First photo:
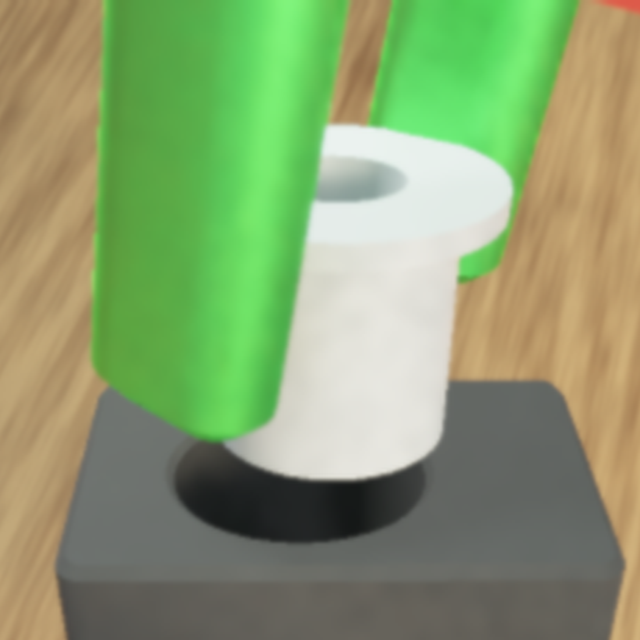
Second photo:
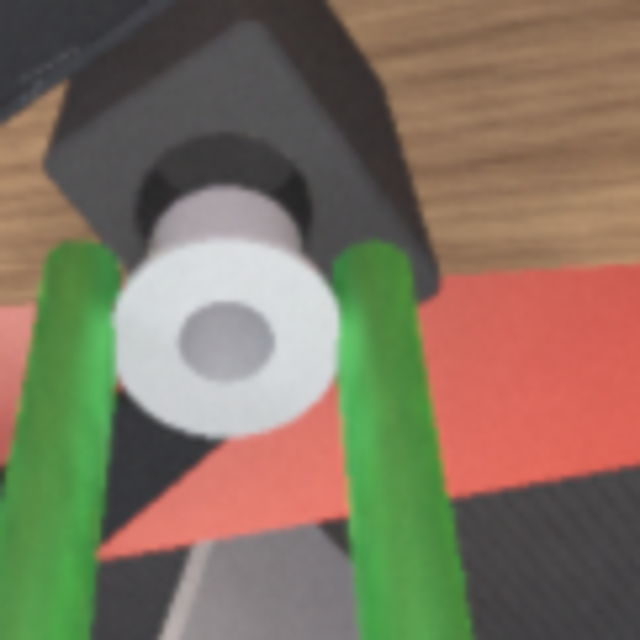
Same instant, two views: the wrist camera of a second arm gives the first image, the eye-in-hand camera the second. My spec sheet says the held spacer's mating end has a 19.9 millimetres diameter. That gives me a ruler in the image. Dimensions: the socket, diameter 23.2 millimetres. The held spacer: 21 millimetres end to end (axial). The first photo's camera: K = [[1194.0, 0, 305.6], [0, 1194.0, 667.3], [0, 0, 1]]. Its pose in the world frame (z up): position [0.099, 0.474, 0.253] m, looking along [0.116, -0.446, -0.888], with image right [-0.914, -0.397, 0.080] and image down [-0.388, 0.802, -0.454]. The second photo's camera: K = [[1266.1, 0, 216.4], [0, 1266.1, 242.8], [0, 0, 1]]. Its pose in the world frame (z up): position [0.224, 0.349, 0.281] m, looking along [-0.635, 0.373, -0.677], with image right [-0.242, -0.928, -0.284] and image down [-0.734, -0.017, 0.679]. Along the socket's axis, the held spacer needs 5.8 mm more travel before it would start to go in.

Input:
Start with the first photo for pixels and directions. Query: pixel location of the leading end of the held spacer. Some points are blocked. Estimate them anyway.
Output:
x=328, y=419

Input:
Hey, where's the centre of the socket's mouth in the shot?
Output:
x=299, y=468

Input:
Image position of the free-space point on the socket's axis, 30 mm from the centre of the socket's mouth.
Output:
x=299, y=121

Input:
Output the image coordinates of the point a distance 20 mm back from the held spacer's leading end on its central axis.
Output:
x=334, y=185

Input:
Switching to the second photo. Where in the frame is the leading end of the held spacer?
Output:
x=225, y=256

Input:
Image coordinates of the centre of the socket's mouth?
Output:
x=225, y=215

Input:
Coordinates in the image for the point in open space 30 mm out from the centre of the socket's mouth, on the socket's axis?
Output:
x=224, y=336

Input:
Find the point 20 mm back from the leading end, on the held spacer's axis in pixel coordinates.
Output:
x=226, y=340

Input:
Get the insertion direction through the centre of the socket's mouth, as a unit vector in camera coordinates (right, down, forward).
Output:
[0.01, -0.47, 0.88]

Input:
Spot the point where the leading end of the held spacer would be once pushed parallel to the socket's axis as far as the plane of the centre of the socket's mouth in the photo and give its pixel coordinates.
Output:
x=226, y=235

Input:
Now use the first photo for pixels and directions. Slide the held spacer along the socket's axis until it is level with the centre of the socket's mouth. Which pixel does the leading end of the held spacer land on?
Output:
x=327, y=477

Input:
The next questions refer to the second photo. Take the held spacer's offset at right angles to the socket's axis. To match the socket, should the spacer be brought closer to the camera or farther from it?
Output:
Closer

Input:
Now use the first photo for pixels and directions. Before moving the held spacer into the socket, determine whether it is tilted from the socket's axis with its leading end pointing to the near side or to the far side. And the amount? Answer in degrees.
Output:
0.0°
